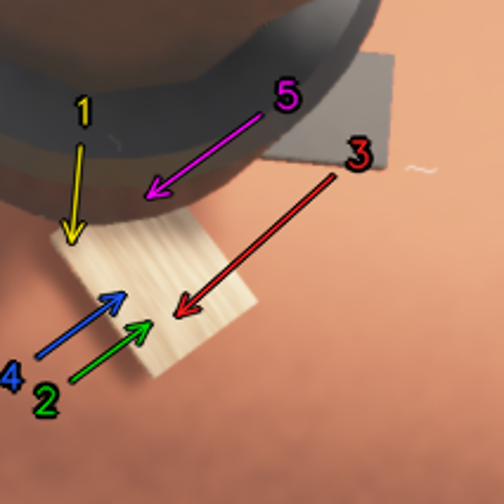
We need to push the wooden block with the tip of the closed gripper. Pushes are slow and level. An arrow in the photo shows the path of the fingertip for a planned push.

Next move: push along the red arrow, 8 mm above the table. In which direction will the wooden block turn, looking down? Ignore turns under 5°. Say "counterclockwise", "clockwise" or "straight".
clockwise
